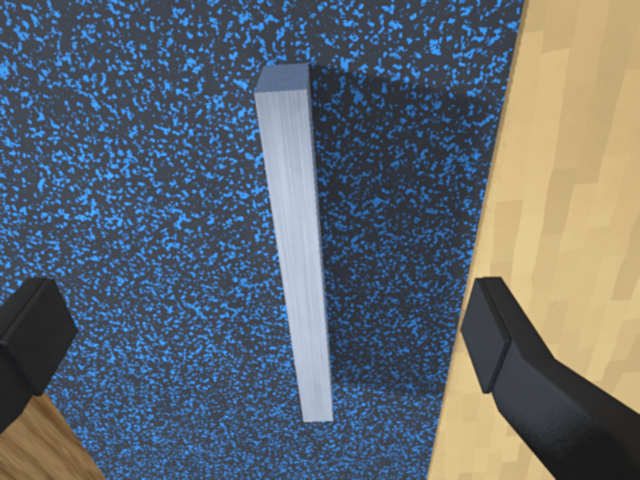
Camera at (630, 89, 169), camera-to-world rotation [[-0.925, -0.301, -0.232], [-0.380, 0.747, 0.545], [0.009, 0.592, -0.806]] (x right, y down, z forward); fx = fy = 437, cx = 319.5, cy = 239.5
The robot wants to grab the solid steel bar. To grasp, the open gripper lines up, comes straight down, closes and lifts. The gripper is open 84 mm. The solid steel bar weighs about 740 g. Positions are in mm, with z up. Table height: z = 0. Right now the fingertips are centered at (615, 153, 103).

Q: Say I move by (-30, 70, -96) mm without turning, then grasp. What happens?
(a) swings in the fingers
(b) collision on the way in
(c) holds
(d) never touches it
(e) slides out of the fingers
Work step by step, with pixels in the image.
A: Open fingertips: (212, 277) and (383, 277)
Their height above the table: 7 mm
Way in: clear.
The fingers overlap it by 24 mm from their tips.
Width at the pads: 16 mm
Once gripped, the pads press on it head-on.
Weight: about 740 g
Center of mass: (305, 279), 6 mm horizontally from the middle of where it's gripped
The pads can hold that.
Answer: c
